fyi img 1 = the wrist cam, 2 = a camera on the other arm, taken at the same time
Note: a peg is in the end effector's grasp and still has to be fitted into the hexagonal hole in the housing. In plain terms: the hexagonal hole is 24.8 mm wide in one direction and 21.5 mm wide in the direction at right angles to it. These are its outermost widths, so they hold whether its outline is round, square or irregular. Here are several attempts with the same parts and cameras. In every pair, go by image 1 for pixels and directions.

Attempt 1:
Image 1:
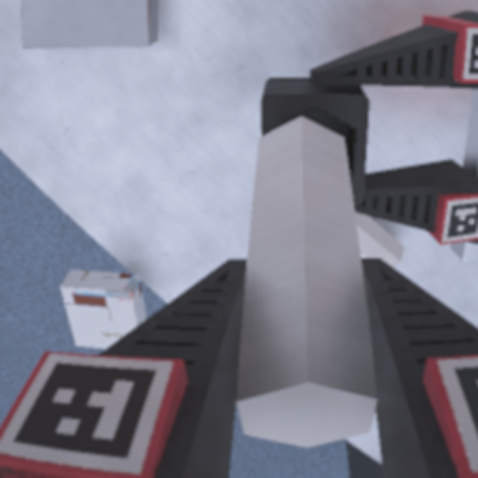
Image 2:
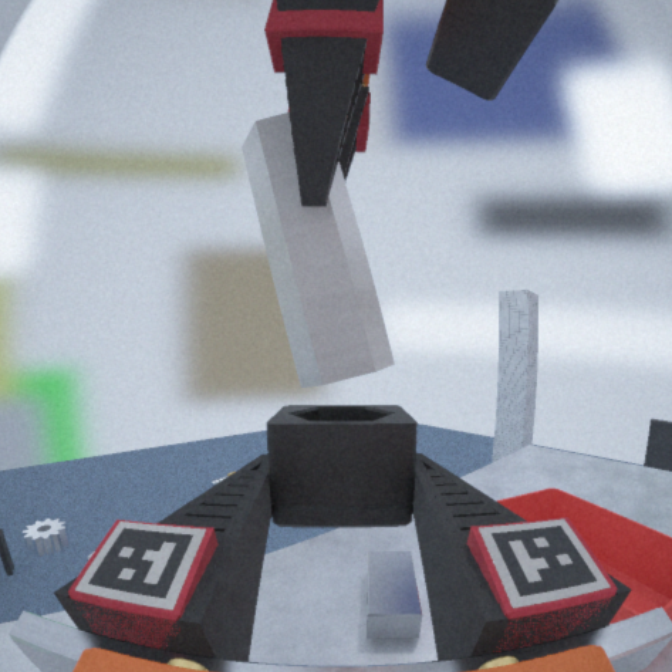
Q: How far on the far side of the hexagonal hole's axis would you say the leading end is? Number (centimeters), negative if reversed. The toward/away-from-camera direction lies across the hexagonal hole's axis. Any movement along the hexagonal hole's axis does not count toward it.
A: -0.2
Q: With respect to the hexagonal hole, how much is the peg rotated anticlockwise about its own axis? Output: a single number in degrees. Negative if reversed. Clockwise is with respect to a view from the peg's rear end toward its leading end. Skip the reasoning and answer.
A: 1
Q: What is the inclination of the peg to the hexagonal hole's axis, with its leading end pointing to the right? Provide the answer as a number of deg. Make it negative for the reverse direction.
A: 1
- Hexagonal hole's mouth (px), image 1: [314, 152]

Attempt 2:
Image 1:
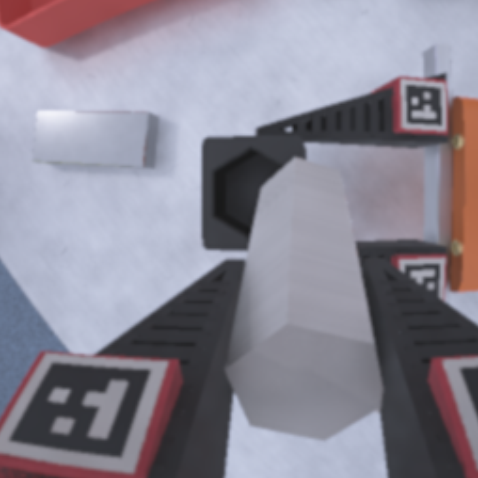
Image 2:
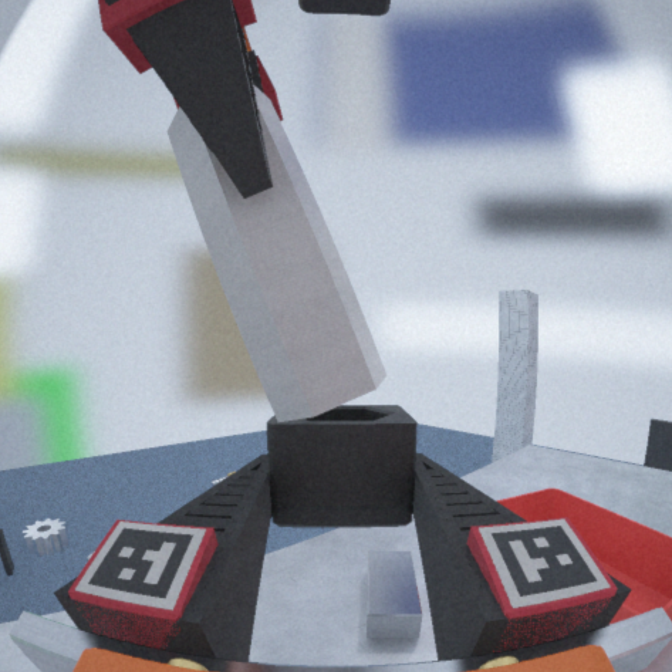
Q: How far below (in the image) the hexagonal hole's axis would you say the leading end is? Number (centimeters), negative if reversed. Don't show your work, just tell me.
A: 0.2
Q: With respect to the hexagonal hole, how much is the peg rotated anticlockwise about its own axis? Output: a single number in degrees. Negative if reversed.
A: 13
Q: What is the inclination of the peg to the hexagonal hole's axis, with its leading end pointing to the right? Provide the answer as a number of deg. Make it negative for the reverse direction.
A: -2
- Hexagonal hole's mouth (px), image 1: [251, 193]

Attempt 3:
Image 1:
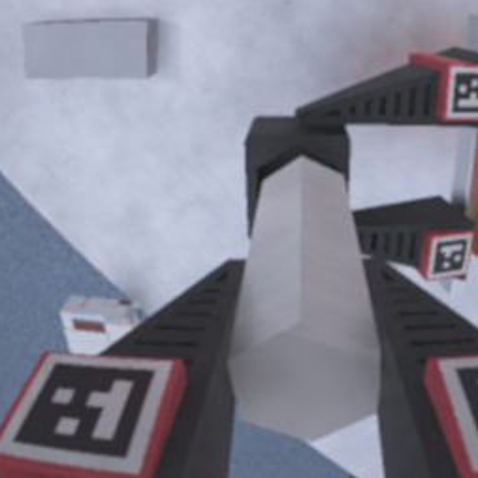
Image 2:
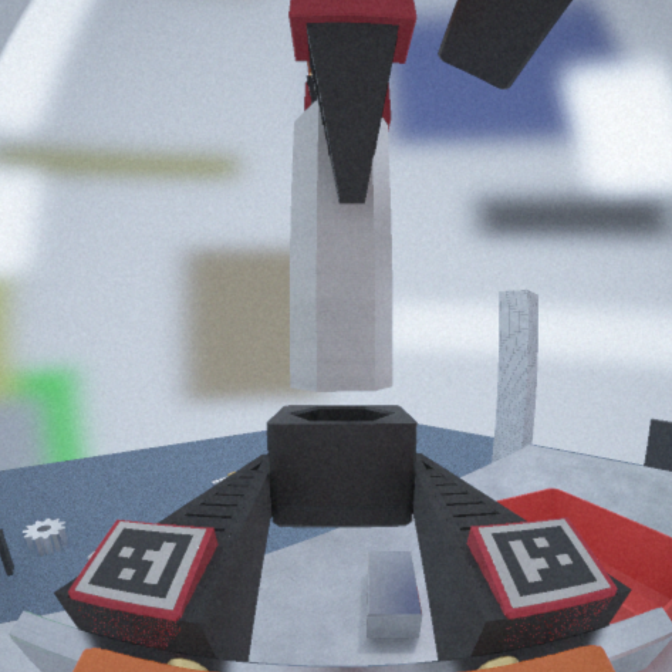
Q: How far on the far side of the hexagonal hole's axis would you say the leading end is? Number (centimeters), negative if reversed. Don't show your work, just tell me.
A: 0.0
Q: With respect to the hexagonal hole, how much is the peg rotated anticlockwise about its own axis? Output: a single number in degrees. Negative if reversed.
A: 5
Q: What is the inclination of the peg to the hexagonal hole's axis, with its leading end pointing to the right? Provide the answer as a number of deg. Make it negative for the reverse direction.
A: 0
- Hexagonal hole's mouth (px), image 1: [297, 191]

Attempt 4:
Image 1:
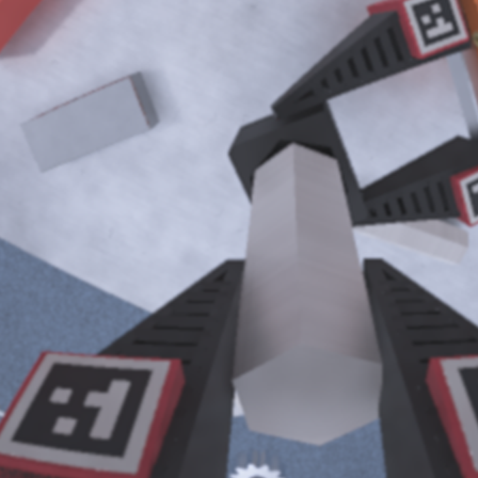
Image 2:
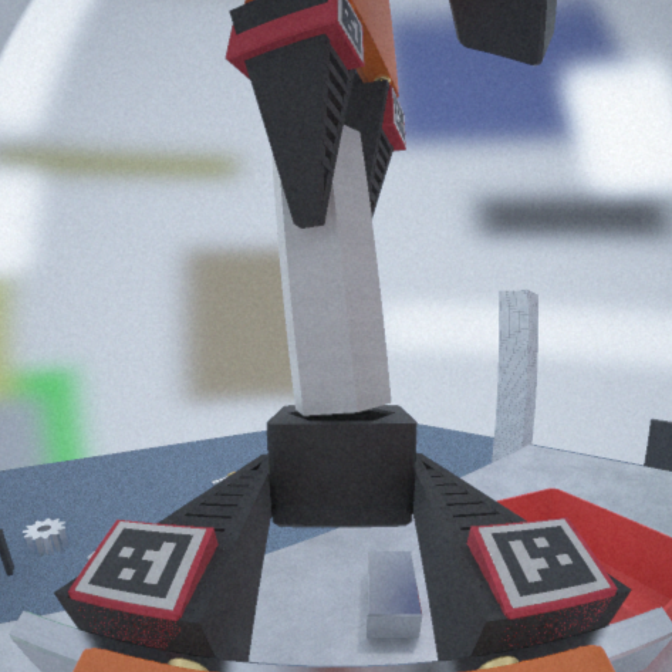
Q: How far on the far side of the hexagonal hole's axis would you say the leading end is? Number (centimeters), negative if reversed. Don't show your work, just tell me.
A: 0.0
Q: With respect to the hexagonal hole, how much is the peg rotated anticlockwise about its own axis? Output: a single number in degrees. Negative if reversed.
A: -14
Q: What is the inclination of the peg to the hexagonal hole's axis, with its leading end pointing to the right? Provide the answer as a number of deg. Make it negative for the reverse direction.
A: -2
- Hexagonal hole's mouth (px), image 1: [299, 184]
